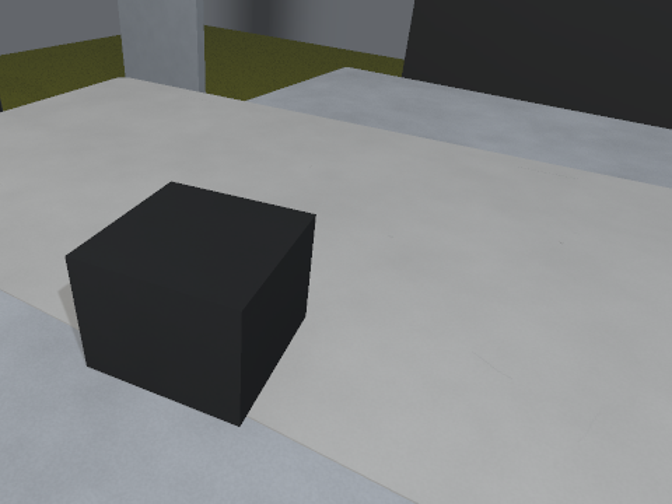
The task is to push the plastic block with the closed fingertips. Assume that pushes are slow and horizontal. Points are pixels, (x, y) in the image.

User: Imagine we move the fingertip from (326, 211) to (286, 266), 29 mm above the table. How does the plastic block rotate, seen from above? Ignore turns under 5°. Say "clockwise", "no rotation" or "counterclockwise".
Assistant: clockwise

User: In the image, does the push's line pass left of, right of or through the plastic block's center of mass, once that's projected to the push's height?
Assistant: Right of it

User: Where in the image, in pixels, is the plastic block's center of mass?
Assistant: (201, 290)

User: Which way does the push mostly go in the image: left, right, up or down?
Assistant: down
